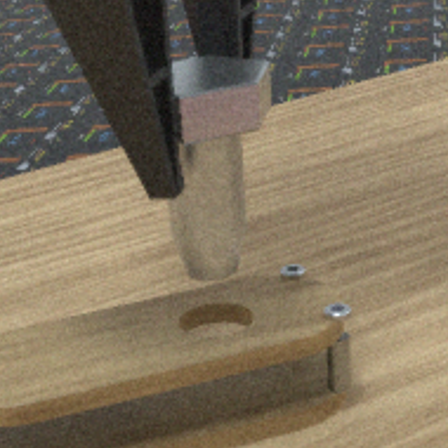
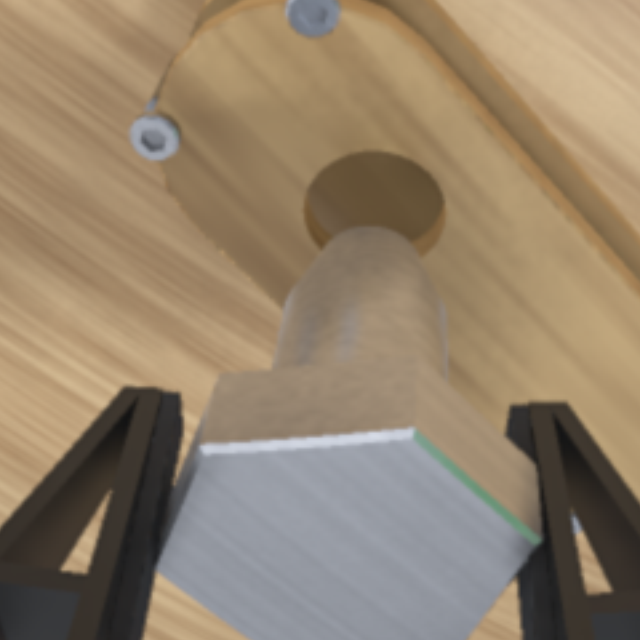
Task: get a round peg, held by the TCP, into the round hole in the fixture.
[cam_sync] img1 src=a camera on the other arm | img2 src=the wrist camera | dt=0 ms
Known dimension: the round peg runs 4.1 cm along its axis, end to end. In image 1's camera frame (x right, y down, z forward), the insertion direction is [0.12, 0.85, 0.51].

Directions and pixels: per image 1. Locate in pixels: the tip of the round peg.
(211, 270)
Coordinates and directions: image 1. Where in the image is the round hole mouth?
(215, 319)
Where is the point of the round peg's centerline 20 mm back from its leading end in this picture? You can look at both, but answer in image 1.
(204, 179)
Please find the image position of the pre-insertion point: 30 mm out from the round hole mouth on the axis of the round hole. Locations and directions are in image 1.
(204, 187)
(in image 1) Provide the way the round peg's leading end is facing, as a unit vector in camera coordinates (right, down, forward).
[0.11, 0.85, 0.51]
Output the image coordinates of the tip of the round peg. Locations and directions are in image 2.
(370, 269)
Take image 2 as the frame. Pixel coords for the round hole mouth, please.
(374, 213)
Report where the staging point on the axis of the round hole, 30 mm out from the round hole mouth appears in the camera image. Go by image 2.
(359, 379)
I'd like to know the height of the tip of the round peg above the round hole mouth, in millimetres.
11.6 mm
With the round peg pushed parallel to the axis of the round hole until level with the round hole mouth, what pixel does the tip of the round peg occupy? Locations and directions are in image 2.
(374, 213)
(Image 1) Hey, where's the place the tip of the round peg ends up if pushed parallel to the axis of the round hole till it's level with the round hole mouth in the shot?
(215, 319)
